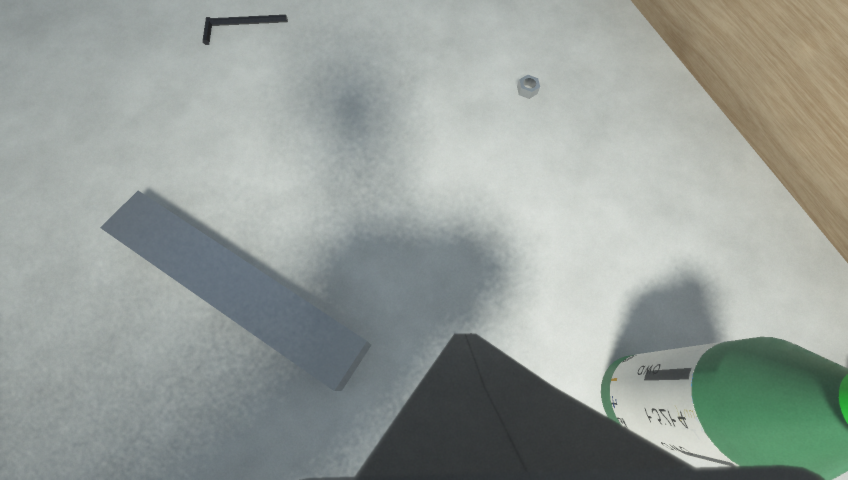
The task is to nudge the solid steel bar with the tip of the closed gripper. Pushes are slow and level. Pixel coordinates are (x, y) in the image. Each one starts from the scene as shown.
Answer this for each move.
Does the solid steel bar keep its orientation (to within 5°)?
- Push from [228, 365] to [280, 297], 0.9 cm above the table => No
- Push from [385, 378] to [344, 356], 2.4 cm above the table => Yes
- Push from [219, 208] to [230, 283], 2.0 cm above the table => No
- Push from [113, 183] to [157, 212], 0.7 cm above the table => Yes
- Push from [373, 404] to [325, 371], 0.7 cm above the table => Yes
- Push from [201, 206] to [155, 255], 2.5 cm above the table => No
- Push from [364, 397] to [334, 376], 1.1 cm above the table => Yes
